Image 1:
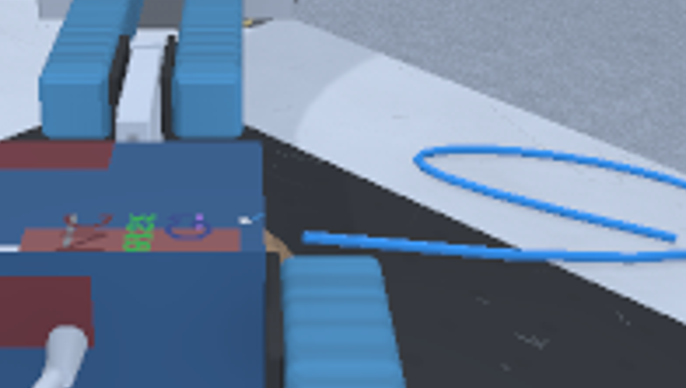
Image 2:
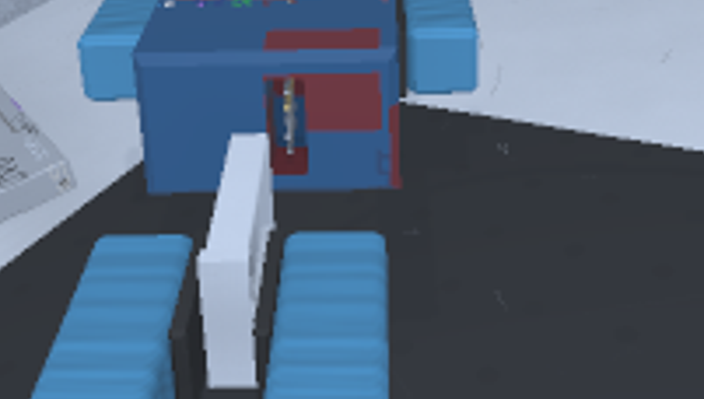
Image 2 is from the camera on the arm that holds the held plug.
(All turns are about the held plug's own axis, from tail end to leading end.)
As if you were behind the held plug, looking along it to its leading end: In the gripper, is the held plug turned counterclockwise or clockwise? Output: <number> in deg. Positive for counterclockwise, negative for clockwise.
0
